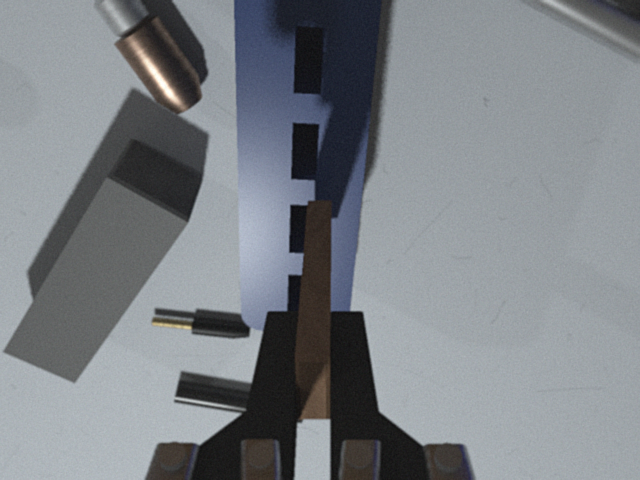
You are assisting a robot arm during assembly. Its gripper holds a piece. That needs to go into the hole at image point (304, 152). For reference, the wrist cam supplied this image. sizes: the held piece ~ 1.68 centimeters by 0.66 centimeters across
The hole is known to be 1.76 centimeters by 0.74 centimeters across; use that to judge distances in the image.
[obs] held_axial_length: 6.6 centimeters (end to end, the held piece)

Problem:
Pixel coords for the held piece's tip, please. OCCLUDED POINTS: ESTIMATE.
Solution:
(319, 225)
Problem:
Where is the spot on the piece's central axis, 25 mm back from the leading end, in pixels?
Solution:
(317, 273)
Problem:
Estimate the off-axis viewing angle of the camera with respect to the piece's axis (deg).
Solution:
29.6
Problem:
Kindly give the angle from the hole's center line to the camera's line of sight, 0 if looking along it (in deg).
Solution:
25.6
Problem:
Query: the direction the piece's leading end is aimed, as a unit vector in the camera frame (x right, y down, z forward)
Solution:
[0.01, -0.50, 0.87]
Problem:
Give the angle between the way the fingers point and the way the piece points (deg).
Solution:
9.5
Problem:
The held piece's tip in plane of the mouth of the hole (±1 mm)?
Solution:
no
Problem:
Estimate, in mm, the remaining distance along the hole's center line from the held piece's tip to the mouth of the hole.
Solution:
7.7 mm
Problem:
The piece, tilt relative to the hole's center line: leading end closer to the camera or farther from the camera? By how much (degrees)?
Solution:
2.8 degrees farther
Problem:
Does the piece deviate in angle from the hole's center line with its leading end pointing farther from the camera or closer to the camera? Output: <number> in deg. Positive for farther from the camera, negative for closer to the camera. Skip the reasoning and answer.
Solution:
+2.8
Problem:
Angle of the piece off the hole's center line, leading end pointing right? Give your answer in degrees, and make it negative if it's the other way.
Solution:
+1.3
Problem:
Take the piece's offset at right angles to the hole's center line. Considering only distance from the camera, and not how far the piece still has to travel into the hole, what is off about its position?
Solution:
It is too far from the camera
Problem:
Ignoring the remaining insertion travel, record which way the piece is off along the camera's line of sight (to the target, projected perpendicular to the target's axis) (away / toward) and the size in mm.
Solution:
Away, 19.3 mm
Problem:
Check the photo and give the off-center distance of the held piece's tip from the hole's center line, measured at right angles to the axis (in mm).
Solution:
19.8
